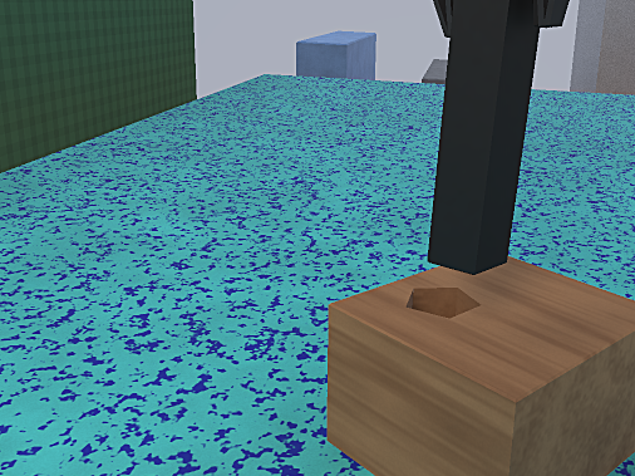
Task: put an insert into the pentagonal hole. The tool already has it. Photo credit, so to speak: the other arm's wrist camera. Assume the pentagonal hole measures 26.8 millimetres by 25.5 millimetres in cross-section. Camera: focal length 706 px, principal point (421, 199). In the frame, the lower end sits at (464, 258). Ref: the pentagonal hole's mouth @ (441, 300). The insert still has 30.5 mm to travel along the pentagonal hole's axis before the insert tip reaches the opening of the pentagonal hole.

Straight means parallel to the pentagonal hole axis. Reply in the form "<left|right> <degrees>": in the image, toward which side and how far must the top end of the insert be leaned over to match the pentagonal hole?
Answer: left 2.6

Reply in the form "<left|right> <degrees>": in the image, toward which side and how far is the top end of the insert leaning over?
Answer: right 2.6

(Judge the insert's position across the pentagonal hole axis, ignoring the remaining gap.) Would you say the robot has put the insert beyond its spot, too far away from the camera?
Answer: No

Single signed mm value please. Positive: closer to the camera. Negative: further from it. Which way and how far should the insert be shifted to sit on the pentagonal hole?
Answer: -36.7

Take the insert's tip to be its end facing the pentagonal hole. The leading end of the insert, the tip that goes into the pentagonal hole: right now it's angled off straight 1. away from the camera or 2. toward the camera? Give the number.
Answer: 1

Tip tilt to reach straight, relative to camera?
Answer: 2.1° toward the camera.

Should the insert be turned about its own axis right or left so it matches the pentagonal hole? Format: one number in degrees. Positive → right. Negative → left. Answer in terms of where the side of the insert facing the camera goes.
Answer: -0.5

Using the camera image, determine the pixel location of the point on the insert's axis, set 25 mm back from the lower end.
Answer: (474, 175)

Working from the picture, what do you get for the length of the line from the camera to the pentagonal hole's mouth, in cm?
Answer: 25.2 cm

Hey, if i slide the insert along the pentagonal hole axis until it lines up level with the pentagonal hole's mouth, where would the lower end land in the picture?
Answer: (457, 352)
